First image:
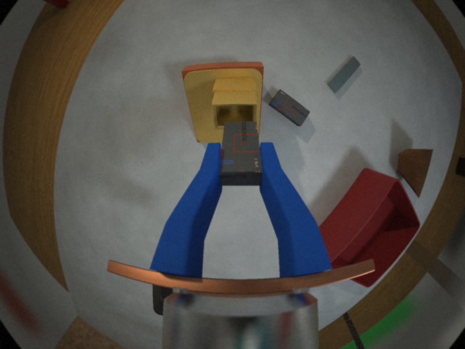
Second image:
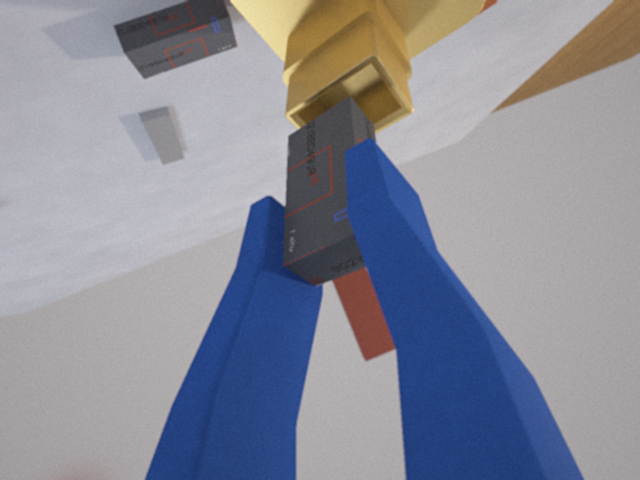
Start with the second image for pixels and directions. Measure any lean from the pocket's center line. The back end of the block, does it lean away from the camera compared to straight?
Yes
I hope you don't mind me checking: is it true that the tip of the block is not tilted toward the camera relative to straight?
No
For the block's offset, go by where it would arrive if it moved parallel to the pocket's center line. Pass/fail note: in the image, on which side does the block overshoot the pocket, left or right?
Left
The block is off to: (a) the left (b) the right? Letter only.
a
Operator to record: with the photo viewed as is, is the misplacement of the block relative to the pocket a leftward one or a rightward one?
Leftward
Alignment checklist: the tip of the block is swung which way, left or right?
left
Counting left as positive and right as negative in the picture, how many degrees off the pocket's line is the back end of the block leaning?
-2°
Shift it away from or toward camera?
Away
